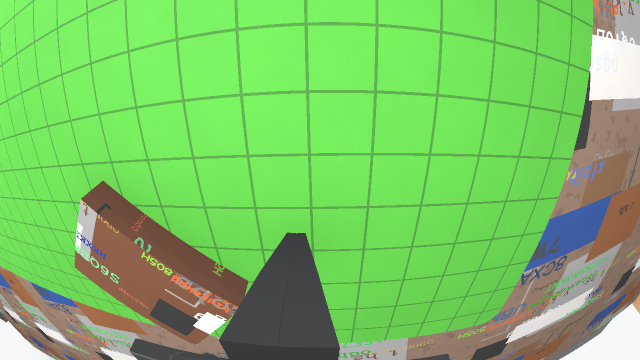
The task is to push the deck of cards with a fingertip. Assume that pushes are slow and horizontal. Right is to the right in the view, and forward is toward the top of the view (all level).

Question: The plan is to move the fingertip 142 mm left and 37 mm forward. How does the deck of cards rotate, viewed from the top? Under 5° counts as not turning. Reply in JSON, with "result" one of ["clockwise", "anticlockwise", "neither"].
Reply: {"result": "anticlockwise"}

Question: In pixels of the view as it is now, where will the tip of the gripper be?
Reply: (57, 174)

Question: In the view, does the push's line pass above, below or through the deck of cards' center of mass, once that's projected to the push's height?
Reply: Above it

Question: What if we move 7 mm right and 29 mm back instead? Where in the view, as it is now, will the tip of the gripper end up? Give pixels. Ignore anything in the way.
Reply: (314, 286)

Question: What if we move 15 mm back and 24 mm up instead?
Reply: (295, 306)

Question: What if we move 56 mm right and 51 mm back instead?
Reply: (396, 306)
